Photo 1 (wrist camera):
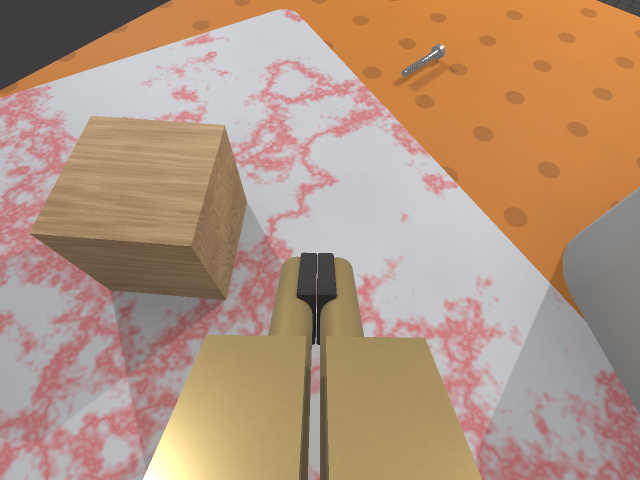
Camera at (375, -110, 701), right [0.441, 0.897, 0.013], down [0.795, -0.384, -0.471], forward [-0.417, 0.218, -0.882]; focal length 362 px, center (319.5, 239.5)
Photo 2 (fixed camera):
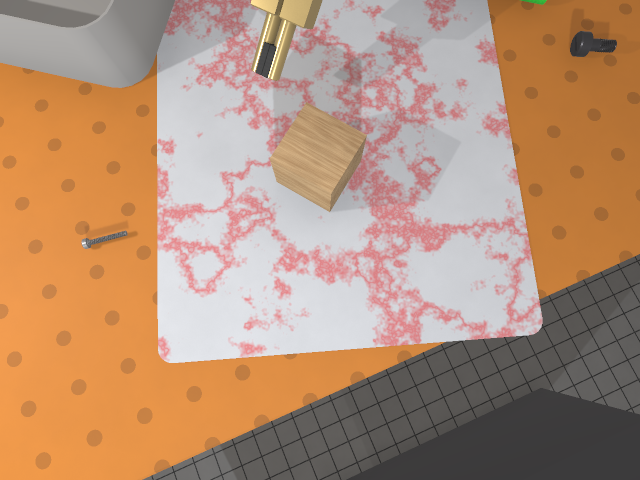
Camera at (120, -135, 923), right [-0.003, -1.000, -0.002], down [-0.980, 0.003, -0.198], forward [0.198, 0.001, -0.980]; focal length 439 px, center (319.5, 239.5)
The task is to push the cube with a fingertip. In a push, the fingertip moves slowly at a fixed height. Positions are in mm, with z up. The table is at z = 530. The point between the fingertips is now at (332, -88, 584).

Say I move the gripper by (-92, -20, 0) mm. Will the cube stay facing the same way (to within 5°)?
No
